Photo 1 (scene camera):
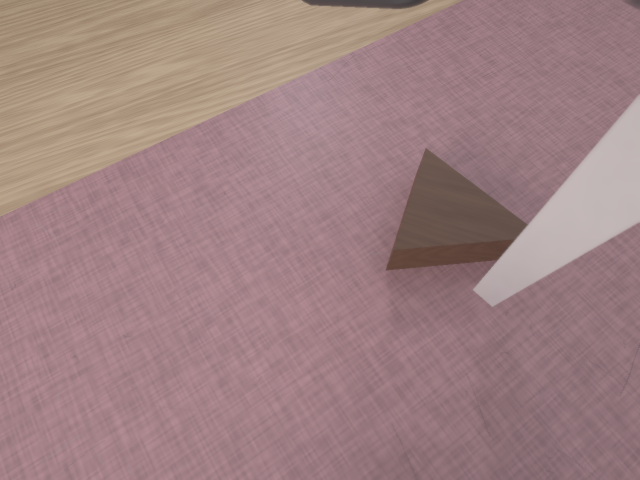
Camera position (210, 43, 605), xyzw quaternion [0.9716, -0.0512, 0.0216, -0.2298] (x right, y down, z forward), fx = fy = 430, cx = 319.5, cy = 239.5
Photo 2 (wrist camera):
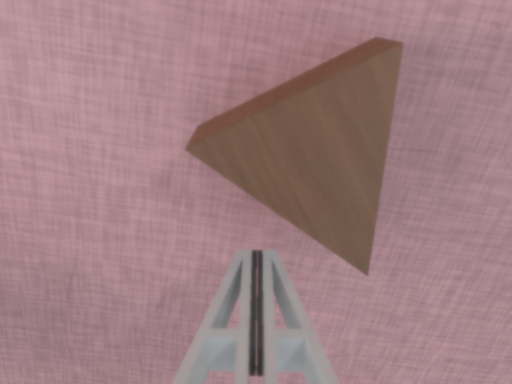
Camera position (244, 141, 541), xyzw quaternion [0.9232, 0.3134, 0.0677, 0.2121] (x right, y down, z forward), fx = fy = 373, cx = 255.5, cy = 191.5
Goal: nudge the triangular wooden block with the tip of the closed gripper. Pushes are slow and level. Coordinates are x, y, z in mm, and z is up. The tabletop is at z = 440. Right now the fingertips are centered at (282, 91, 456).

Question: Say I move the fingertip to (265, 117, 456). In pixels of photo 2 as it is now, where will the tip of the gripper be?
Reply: (266, 159)

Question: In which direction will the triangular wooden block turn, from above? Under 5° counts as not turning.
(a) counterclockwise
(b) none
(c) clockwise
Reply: c
